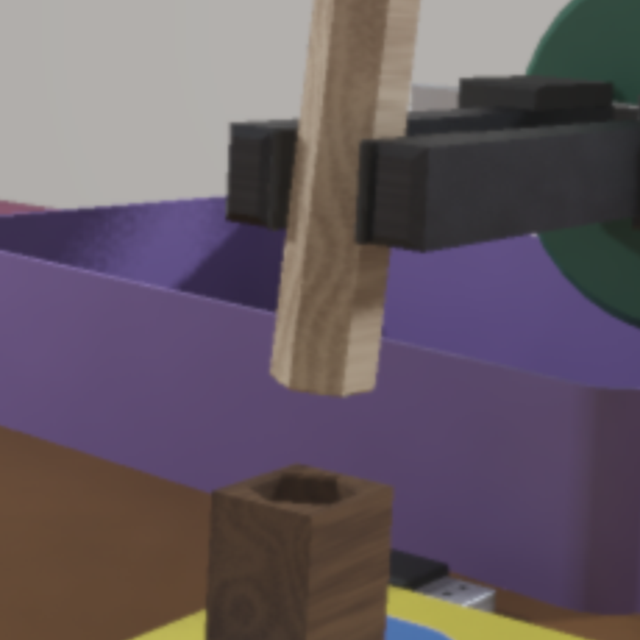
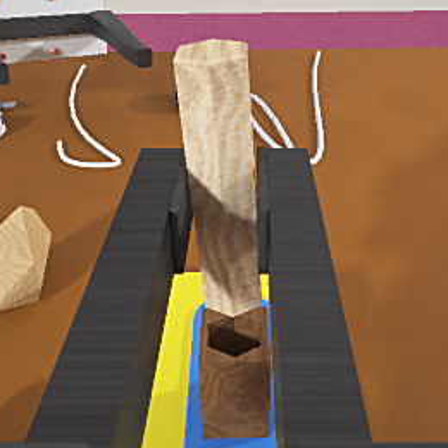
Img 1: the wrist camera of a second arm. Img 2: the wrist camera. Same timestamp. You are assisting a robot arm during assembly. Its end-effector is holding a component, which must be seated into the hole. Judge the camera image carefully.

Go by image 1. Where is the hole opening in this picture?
(304, 488)

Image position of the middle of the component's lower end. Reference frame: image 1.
(321, 384)

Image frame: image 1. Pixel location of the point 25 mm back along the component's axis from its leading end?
(339, 233)

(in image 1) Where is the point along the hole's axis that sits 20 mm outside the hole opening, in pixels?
(310, 366)

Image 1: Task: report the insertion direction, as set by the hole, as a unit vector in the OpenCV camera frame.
[-0.05, 1.00, 0.03]

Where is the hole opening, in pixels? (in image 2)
(234, 332)

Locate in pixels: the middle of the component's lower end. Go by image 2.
(234, 296)

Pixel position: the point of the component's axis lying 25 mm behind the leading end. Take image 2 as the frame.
(226, 219)

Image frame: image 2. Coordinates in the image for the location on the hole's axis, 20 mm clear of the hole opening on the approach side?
(233, 277)

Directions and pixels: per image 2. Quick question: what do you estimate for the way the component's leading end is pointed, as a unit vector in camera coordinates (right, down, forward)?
[0.06, 0.86, 0.51]

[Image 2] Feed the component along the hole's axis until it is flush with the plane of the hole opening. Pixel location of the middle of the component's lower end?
(234, 341)

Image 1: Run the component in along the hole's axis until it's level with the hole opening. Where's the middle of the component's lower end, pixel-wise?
(316, 483)

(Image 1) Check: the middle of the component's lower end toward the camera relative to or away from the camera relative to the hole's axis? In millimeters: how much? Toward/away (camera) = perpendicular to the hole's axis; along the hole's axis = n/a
3 mm away

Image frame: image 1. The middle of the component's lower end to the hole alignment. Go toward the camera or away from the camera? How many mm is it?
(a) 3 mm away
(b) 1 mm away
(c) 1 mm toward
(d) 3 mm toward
d

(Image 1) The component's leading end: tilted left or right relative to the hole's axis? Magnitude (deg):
4° left

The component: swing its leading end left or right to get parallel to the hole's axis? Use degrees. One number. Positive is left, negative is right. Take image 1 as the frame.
-4

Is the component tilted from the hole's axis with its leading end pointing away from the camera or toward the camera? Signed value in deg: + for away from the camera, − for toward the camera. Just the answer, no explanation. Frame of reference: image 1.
1

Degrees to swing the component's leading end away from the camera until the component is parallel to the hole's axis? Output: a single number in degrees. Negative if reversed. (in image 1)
-1

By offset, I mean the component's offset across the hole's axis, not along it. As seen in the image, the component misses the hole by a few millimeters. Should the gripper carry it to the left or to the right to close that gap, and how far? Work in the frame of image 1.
To the left, 2 mm

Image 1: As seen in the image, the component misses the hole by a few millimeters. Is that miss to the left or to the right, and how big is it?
To the right, 2 mm

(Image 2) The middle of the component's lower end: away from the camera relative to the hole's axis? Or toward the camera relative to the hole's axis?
Toward

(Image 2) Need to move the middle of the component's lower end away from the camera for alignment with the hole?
Yes
